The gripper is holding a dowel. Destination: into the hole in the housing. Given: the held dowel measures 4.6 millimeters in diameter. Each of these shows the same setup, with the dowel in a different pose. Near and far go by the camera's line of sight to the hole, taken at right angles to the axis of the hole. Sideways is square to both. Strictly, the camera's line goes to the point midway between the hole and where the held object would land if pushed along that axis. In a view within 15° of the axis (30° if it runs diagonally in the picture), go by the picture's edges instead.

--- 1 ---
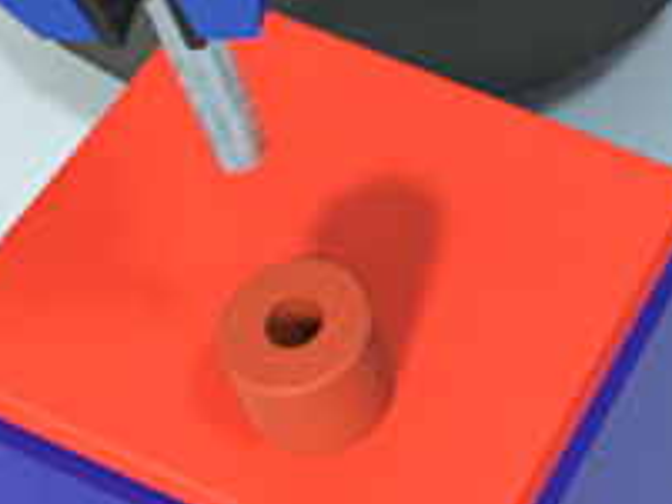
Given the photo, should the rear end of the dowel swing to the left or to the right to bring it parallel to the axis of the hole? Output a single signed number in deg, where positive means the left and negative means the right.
+0.1

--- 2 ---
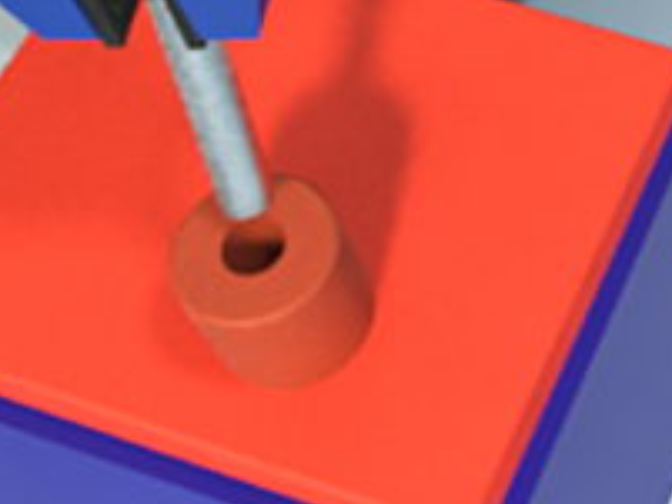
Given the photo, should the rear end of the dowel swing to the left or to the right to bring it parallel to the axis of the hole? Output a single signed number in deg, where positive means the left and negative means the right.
+8.6
